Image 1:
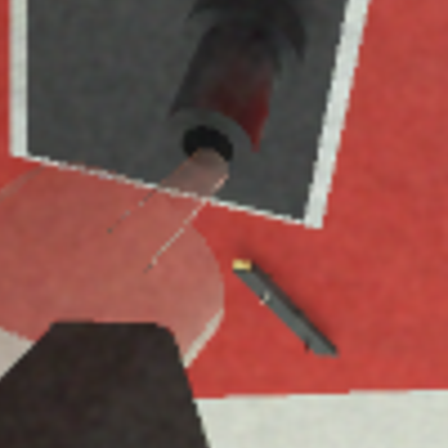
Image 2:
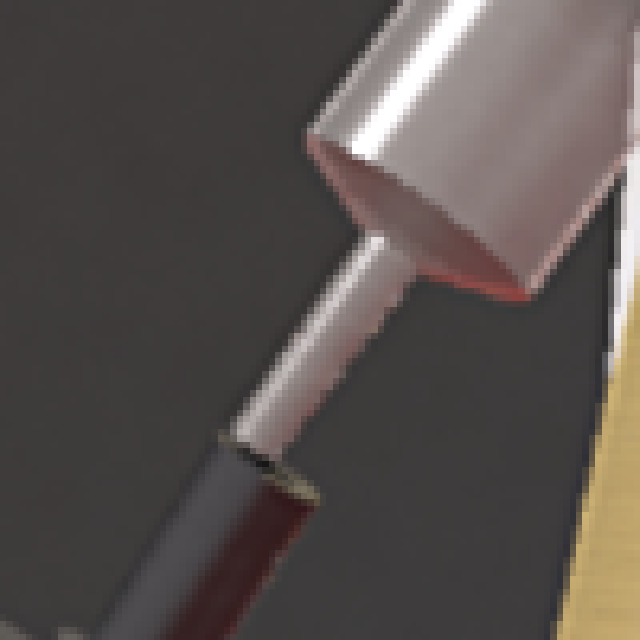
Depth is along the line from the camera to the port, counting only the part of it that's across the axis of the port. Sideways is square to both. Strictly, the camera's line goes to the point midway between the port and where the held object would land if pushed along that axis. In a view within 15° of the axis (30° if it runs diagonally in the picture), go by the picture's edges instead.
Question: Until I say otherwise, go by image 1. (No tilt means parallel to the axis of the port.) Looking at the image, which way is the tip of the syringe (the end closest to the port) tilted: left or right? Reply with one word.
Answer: right
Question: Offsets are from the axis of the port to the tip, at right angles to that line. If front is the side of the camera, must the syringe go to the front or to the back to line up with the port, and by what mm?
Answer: To the front, 2 mm.
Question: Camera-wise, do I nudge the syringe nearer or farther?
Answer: nearer
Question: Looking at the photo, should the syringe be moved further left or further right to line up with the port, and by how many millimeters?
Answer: Further left, 1 mm
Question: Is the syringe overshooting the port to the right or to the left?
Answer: right
